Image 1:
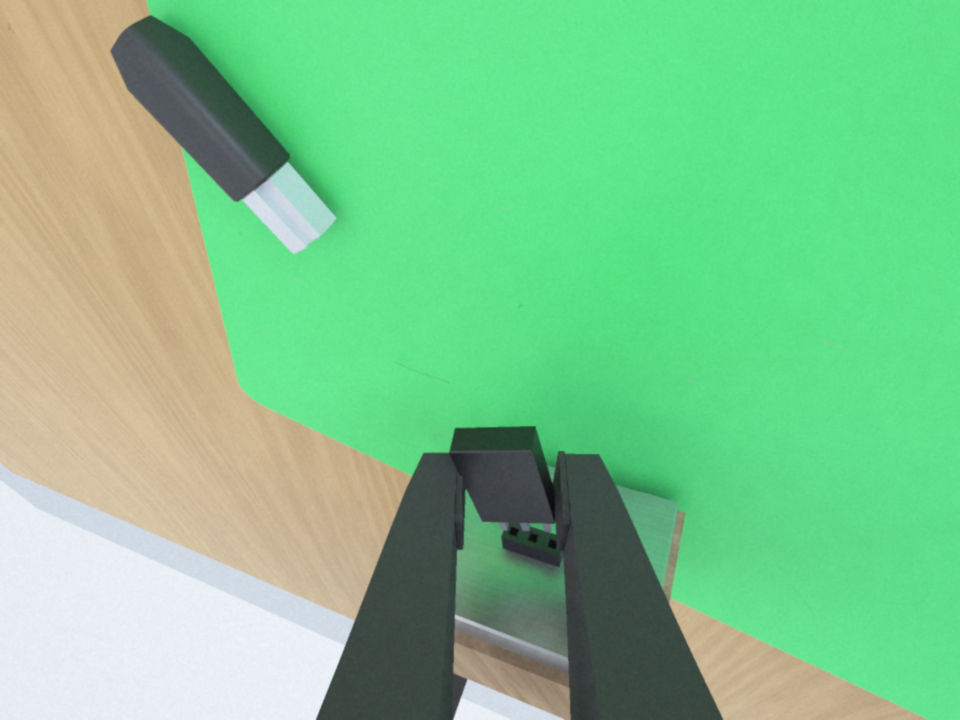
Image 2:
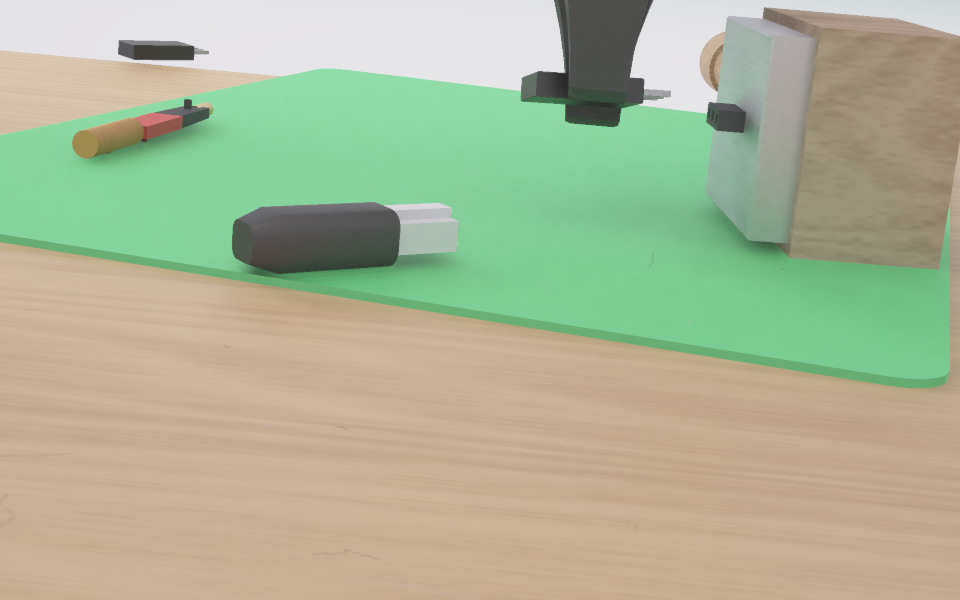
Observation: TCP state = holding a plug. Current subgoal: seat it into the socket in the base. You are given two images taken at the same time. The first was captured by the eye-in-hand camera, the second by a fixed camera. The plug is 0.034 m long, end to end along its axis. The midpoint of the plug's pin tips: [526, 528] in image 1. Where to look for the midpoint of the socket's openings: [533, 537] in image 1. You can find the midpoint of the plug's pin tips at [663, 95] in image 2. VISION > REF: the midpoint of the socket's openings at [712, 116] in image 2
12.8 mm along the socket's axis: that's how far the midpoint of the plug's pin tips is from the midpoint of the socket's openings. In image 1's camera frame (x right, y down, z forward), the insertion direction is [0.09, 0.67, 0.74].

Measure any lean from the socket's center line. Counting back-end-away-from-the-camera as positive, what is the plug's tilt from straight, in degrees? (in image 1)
3 degrees
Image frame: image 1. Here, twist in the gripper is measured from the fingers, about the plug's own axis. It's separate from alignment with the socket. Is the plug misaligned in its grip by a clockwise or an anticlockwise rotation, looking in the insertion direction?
Clockwise
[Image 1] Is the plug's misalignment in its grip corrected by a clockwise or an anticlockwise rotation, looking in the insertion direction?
Anticlockwise
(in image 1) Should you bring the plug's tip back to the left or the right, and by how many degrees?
The left, 9°
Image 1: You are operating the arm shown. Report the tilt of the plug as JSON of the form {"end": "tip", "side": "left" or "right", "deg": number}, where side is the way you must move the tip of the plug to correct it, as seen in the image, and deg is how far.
{"end": "tip", "side": "left", "deg": 9}
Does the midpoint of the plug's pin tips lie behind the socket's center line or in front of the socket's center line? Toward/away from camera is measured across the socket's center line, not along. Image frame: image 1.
in front
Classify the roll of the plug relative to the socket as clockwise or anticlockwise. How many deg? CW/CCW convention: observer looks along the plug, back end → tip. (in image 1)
anticlockwise, 12°
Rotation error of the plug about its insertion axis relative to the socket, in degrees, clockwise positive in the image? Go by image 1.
-12
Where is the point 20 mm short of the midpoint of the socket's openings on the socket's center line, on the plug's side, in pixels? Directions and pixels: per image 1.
[530, 497]
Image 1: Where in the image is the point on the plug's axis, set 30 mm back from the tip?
[496, 451]
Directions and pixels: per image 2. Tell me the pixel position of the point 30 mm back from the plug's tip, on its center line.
[545, 87]
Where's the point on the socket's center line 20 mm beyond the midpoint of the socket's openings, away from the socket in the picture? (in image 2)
[632, 109]
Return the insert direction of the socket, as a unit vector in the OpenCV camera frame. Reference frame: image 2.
[1.00, 0.08, 0.05]
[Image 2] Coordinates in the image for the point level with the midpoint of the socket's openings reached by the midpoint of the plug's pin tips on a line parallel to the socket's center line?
[714, 99]
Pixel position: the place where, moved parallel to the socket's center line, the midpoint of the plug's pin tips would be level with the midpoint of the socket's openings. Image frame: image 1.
[528, 551]
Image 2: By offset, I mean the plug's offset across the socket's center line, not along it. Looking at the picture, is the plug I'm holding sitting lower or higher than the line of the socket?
higher
